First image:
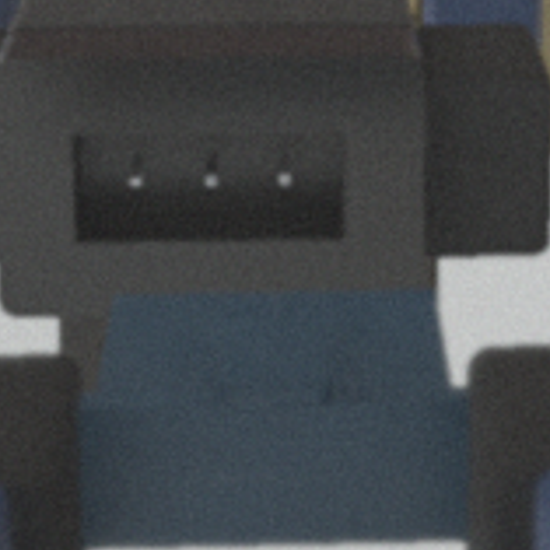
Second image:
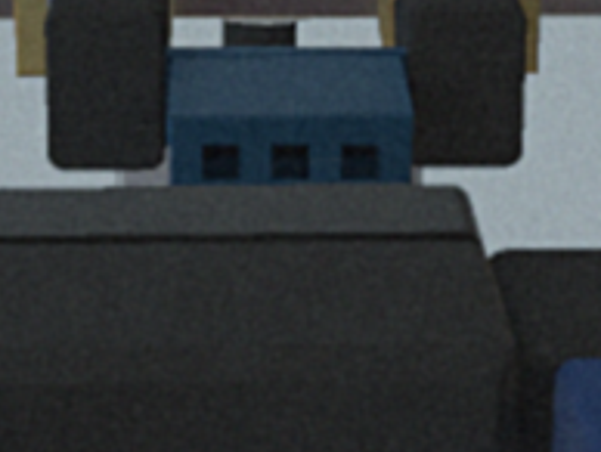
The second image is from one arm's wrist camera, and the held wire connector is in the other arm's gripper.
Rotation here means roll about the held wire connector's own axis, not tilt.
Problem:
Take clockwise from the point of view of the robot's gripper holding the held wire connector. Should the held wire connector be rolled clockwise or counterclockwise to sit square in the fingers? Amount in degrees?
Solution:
0 deg

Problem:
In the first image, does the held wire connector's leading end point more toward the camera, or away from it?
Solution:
away
